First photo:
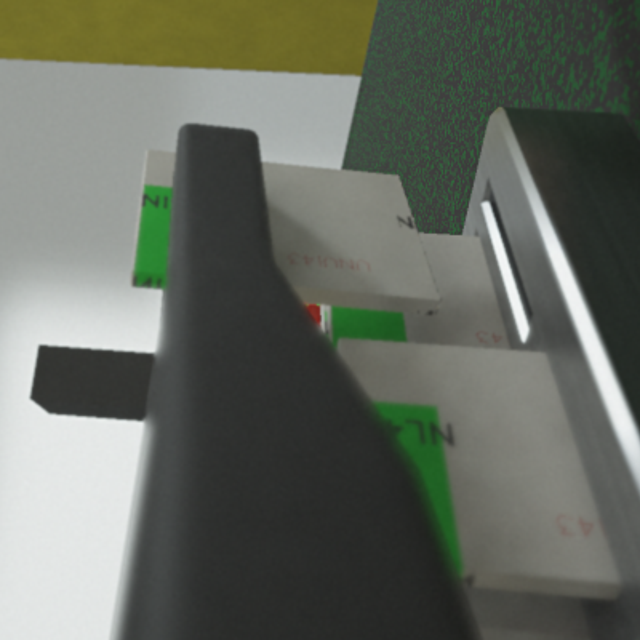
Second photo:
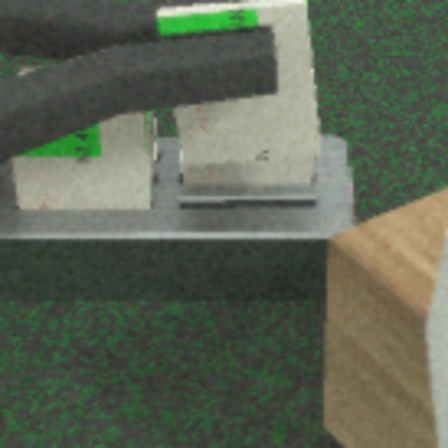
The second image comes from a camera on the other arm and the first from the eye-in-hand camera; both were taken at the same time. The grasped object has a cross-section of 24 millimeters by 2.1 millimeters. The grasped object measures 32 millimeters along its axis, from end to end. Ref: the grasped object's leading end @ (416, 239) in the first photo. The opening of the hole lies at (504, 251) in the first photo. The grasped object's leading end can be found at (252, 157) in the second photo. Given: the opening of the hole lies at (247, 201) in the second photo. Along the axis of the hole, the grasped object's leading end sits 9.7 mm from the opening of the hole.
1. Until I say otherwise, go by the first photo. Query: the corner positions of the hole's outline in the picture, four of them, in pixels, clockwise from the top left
(488, 183), (530, 314), (523, 334), (483, 201)
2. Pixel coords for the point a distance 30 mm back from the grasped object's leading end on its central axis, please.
(156, 213)
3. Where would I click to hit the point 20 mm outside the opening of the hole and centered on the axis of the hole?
(326, 240)
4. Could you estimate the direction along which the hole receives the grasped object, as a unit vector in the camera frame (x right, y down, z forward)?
[1.00, 0.06, -0.07]
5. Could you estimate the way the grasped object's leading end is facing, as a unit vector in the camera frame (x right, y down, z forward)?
[0.99, 0.10, 0.07]
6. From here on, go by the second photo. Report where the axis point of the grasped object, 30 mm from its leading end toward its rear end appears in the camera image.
(232, 15)
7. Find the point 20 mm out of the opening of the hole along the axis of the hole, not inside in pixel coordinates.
(245, 107)
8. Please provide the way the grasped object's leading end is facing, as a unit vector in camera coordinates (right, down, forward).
[0.14, 0.74, 0.66]
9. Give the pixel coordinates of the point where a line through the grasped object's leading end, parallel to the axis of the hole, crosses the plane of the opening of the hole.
(253, 202)
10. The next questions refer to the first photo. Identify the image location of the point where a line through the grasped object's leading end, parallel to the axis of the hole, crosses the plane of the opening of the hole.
(502, 244)
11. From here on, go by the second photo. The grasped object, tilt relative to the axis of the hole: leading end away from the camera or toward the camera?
away
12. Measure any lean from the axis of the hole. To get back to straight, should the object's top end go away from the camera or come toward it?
Away
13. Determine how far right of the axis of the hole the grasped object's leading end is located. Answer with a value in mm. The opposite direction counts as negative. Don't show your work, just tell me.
1.1
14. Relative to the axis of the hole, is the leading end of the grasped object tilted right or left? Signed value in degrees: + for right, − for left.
6
